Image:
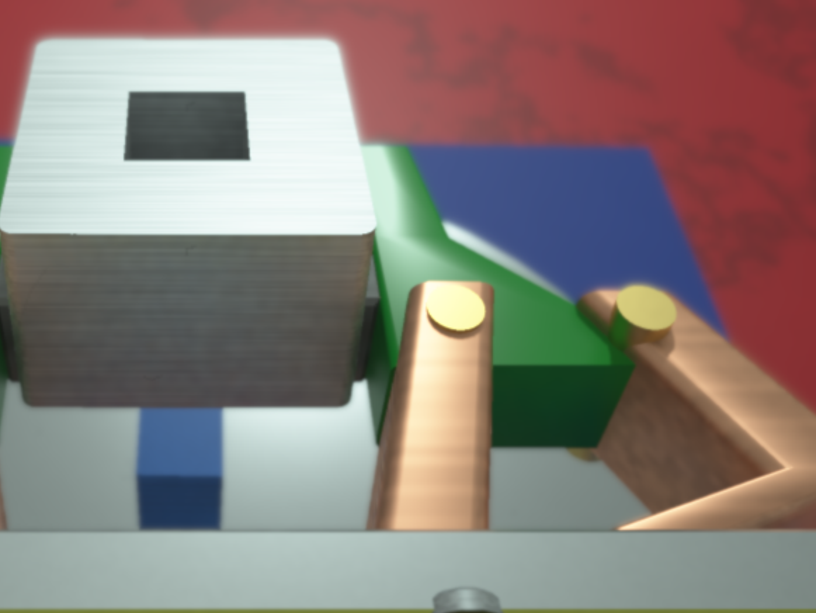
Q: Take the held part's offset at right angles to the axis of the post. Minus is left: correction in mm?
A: -0.7 mm

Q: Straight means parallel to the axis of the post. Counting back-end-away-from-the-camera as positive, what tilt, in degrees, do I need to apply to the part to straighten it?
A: -7 degrees

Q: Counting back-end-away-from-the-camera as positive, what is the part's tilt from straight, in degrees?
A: 7 degrees
